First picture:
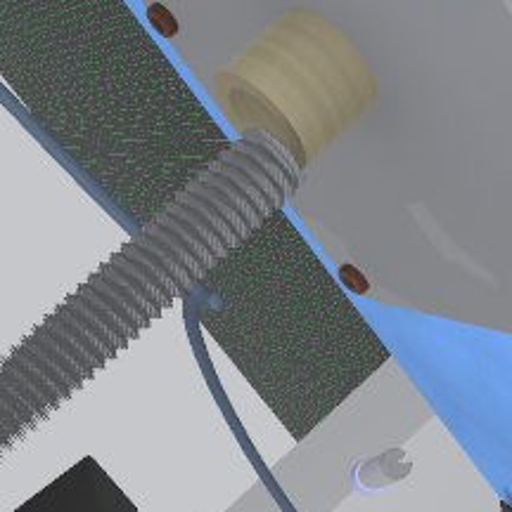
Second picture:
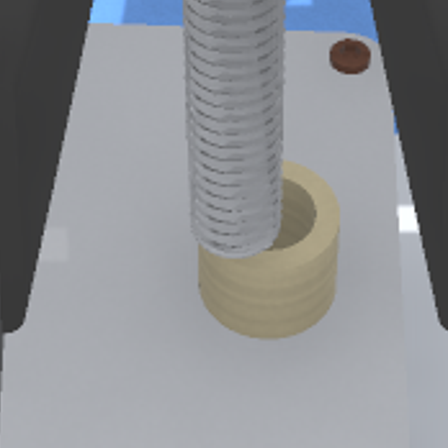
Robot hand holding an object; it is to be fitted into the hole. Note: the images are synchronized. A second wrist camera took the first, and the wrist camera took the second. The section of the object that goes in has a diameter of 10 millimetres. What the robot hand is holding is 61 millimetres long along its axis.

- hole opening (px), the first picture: [259, 122]
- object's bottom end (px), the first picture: [277, 155]
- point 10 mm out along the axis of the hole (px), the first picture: [199, 176]
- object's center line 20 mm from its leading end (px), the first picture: [154, 267]
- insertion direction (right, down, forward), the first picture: [0.74, -0.67, 0.06]
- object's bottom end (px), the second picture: [235, 225]
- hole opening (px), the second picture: [268, 212]
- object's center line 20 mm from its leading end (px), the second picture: [234, 88]
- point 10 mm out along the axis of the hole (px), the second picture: [270, 148]
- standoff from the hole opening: 2.1 mm
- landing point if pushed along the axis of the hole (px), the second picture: [235, 237]
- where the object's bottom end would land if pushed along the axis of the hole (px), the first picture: [289, 144]
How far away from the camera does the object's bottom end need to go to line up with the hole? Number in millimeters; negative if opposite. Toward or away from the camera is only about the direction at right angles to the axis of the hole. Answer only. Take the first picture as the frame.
2.5
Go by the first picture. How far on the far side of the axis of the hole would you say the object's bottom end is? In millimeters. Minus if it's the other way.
-2.5
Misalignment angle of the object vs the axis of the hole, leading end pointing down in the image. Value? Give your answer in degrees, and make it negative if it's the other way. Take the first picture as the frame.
0
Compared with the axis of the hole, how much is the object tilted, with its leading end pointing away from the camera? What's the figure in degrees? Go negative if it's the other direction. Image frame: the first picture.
-1
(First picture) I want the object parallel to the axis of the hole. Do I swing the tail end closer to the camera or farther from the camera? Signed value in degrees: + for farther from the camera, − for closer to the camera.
-1
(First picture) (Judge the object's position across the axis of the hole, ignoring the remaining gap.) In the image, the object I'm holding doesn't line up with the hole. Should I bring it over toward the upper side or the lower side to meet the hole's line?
upper
